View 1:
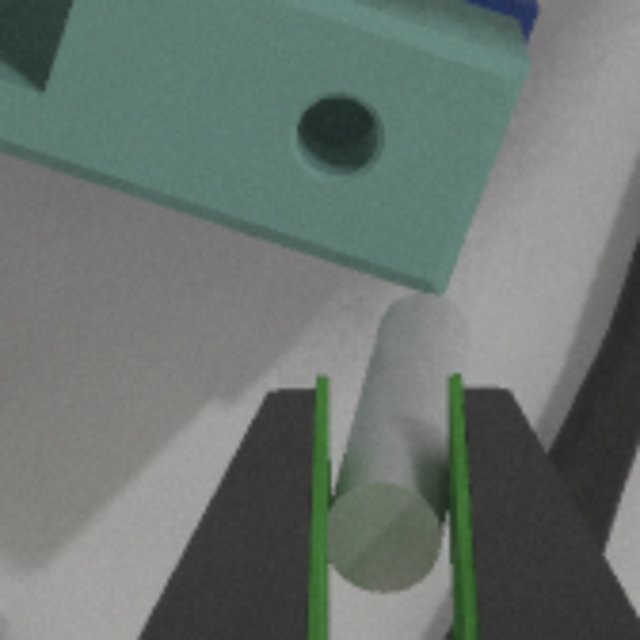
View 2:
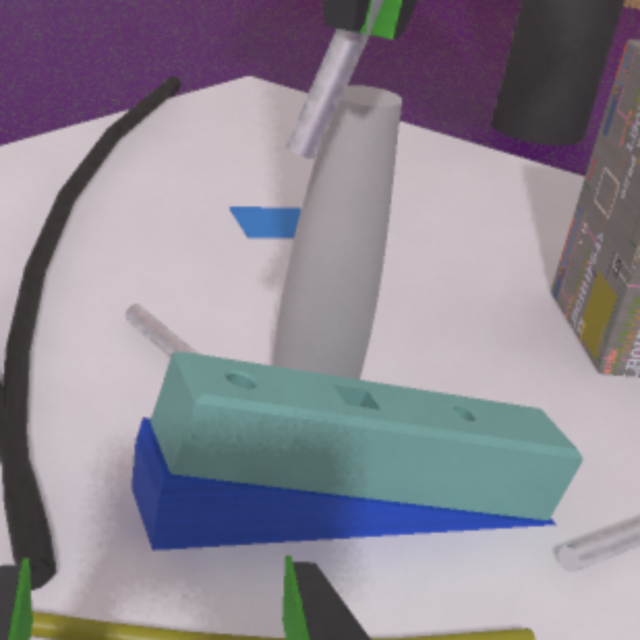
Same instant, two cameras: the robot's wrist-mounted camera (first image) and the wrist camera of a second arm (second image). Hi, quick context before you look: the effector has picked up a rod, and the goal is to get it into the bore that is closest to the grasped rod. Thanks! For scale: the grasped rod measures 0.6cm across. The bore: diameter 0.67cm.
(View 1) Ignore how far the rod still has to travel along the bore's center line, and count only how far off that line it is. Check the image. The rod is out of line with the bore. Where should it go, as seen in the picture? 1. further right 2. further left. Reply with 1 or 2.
2
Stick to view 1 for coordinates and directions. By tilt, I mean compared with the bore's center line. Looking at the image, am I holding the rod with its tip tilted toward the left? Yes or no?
No
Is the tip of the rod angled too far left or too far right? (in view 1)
Too far right
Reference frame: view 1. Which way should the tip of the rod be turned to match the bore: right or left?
Left
